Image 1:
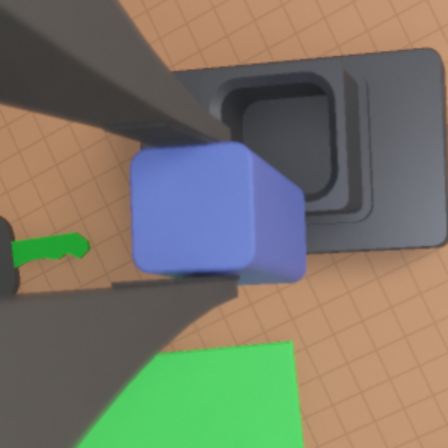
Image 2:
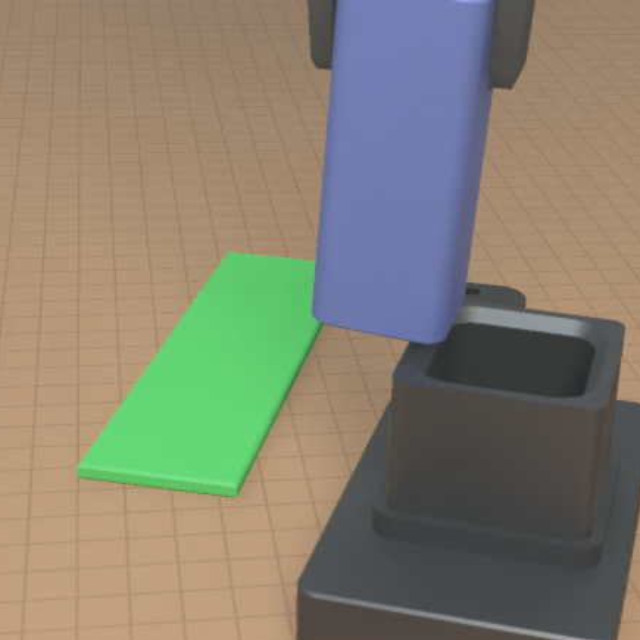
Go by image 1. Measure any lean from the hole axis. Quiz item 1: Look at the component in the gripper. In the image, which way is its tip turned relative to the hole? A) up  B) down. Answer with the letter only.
B
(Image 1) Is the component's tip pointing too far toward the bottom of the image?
Yes
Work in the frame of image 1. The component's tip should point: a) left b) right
b
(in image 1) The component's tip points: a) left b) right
a
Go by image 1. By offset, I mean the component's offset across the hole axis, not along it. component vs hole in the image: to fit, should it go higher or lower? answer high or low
high
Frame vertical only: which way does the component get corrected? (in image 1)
Toward the top
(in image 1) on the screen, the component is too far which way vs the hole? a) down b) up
a
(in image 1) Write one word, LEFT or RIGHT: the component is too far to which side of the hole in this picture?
LEFT
